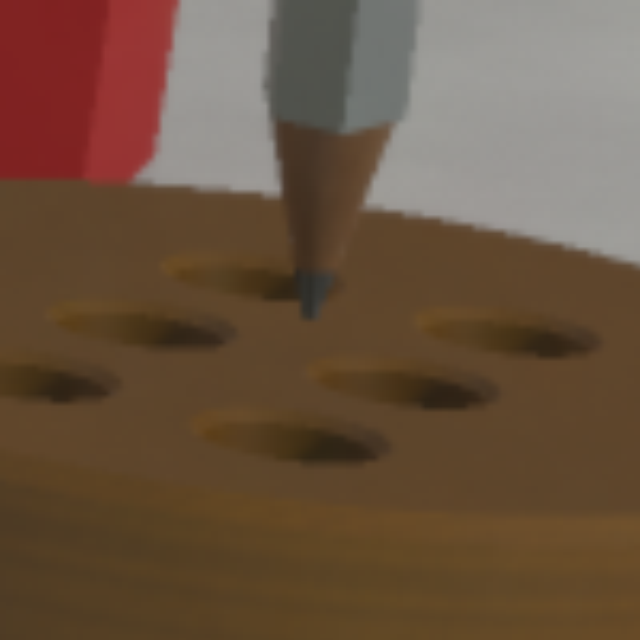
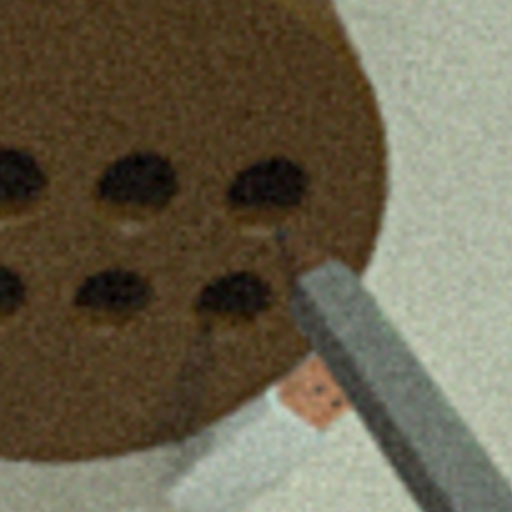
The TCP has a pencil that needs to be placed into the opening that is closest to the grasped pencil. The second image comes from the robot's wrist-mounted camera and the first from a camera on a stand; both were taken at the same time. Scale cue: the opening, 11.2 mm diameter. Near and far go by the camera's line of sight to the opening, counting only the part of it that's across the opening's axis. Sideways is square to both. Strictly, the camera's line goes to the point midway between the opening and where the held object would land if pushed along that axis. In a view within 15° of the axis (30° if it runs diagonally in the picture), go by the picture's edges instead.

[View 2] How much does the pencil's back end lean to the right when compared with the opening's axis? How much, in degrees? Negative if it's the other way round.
+10
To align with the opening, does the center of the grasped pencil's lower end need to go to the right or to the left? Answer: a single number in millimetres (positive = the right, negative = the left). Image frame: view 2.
0.0
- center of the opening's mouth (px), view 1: (290, 435)
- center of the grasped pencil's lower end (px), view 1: (309, 316)
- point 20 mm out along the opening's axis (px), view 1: (343, 115)
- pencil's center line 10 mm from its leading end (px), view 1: (327, 164)
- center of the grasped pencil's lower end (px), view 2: (278, 229)
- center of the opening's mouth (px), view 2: (267, 197)
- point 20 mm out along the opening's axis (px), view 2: (297, 286)
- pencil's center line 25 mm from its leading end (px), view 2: (357, 344)
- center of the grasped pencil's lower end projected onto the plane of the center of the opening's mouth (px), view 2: (267, 197)
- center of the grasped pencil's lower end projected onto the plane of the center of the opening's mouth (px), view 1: (290, 435)
